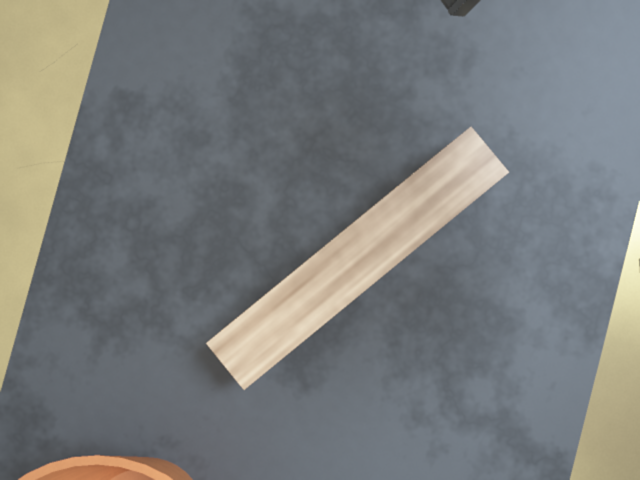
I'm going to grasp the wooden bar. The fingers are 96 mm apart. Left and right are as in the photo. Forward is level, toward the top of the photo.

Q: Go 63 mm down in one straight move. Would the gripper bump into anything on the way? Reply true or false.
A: false
